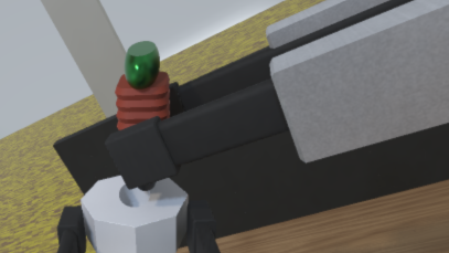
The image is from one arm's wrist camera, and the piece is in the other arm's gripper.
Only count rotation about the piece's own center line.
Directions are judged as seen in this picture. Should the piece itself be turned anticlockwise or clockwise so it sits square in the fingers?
clockwise

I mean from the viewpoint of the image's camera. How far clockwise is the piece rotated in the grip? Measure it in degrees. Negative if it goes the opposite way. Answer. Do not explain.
-7

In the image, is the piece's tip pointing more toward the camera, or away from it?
away

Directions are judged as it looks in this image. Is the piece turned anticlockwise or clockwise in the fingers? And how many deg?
7 degrees anticlockwise
